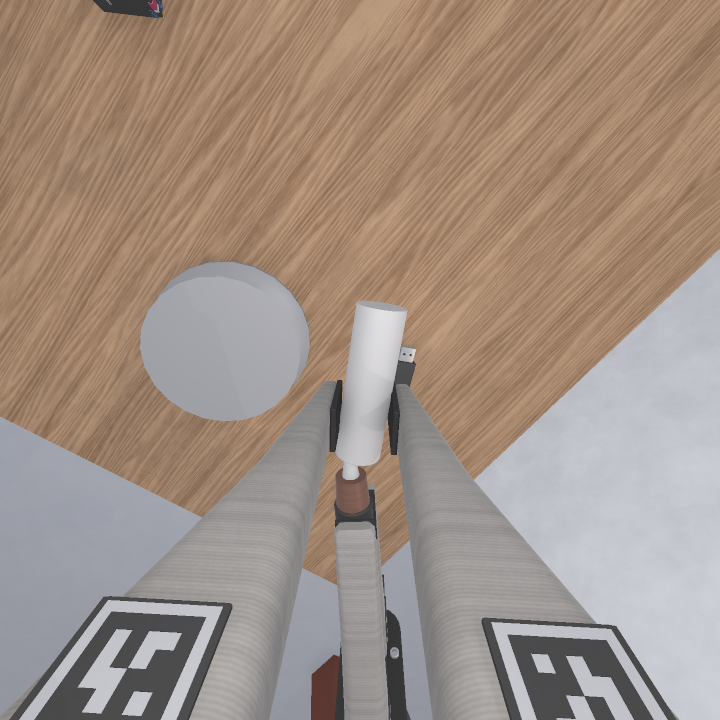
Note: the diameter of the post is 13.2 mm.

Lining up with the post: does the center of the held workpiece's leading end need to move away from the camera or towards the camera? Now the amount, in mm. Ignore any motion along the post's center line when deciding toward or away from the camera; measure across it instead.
2.6 mm away
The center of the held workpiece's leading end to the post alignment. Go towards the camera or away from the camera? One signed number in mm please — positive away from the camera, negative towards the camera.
2.6
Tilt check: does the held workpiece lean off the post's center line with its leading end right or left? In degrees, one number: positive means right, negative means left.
-12.0
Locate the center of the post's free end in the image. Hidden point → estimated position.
x=349, y=456
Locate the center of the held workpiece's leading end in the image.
x=357, y=453
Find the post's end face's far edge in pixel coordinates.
x=349, y=453
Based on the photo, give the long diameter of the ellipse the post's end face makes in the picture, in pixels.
10
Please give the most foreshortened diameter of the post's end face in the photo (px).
6
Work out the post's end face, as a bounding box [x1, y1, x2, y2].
[344, 453, 354, 459]
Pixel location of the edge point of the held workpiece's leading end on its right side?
x=379, y=455
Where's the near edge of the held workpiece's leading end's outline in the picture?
x=358, y=466
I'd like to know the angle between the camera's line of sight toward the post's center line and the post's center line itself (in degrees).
57.4
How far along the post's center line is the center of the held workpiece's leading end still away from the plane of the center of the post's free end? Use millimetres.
2.7 mm
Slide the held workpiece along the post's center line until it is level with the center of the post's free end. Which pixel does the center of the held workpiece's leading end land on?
x=358, y=459
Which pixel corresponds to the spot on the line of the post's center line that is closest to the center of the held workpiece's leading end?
x=348, y=450
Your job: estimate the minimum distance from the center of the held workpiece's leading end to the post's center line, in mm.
4.1
